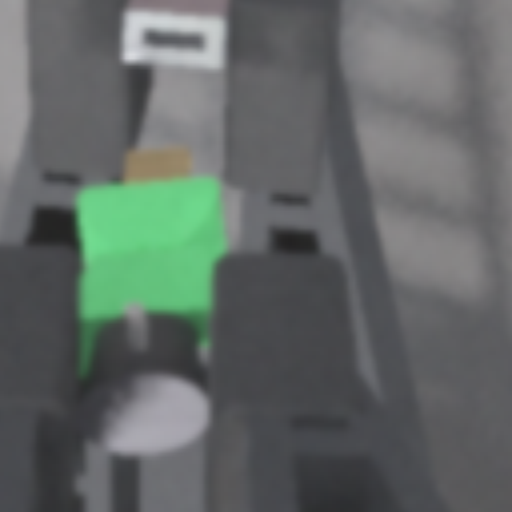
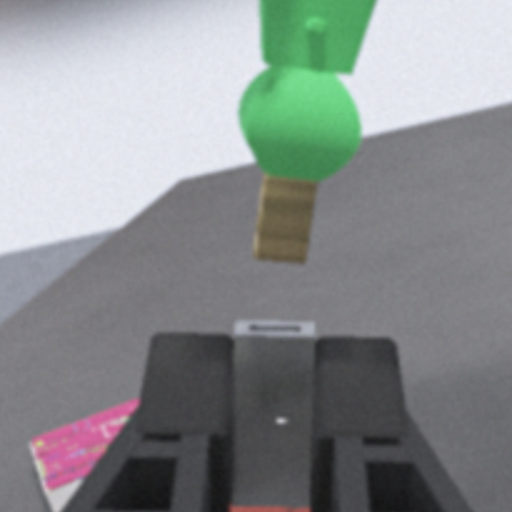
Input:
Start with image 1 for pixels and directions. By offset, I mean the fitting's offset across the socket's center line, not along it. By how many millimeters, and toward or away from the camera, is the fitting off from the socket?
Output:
7.2 mm away from the camera.
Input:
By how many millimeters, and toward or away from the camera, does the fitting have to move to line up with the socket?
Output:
7.2 mm toward the camera.
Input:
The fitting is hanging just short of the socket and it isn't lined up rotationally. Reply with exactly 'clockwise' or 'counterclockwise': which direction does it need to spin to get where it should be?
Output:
clockwise
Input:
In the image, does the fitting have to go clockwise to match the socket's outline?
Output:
Yes.
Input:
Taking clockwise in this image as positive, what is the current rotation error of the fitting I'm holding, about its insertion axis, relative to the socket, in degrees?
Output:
-8°
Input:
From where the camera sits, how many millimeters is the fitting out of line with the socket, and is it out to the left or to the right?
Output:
2.3 mm, to the right
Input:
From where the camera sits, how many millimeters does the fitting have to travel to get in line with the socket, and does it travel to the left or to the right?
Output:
2.3 mm, to the left
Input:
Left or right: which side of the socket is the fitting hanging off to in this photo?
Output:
right
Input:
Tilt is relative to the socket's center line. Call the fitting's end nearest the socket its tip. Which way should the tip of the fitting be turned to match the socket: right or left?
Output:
Right
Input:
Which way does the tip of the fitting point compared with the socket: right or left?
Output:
Left
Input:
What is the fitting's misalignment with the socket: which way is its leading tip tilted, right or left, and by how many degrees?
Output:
Left, 6 degrees
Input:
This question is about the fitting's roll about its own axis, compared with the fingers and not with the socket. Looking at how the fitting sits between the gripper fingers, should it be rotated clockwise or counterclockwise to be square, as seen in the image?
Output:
Clockwise
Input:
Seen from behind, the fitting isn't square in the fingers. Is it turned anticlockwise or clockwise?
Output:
anticlockwise
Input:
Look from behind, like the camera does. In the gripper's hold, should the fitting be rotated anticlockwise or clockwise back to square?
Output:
It should be rotated clockwise by 8 degrees.
